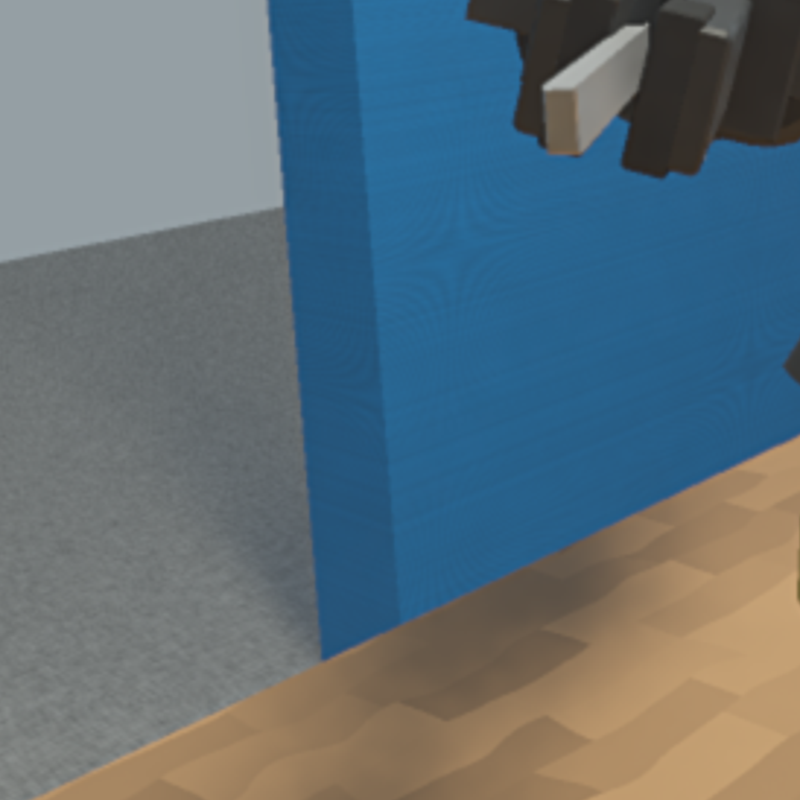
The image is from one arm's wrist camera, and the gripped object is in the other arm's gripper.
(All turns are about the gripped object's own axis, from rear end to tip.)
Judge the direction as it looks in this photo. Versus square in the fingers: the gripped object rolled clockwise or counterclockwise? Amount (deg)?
Counterclockwise, 17°

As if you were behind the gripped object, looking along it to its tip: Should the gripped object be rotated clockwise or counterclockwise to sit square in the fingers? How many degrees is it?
Counterclockwise, 17°
